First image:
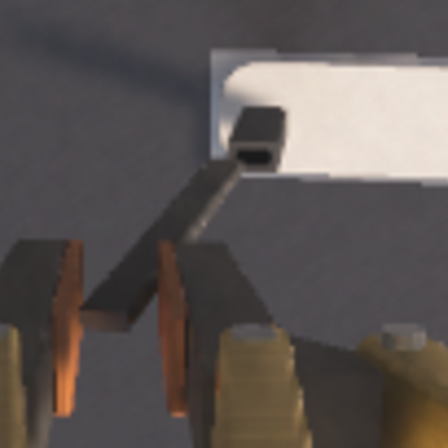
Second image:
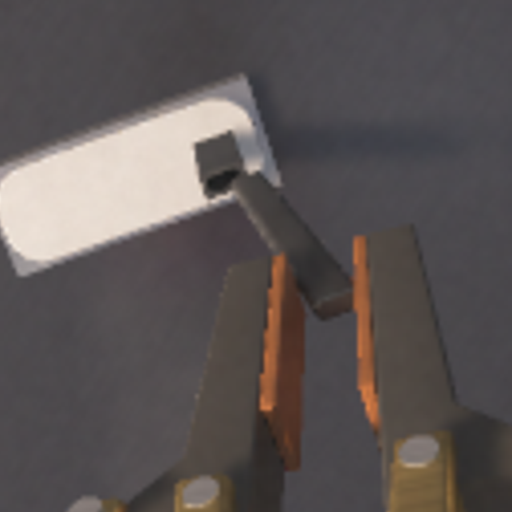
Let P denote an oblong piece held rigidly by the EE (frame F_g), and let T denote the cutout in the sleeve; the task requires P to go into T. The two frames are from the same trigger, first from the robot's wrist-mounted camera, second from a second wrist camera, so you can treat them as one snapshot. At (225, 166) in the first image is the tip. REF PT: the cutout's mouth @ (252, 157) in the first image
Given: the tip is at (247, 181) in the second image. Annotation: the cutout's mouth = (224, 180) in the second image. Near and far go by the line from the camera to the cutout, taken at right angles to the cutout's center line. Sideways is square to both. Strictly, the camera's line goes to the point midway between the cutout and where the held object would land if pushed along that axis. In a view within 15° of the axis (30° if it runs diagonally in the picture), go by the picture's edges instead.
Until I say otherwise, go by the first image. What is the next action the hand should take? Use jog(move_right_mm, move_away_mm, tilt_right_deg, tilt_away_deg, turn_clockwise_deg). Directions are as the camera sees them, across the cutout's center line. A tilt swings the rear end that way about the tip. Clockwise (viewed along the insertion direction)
jog(4.7, -1.8, 5, -2, -1)
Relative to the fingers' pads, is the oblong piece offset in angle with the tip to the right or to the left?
right
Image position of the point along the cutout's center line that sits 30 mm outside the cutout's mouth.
(237, 198)
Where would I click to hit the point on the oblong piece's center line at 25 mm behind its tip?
(197, 200)
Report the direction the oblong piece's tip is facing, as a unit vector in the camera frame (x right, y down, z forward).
[0.24, -0.26, 0.94]
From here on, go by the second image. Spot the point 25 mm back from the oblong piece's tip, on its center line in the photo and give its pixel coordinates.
(267, 208)
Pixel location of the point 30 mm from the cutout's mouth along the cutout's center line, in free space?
(233, 216)
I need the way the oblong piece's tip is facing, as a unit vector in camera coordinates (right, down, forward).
[-0.25, -0.31, 0.92]
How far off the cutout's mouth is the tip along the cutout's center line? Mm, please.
Hard to tell from this far: roughly 0 to 14 mm. A closer look would help.
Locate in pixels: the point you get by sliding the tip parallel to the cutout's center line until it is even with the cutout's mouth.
(244, 173)
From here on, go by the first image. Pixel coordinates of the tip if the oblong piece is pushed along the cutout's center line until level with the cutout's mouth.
(229, 156)
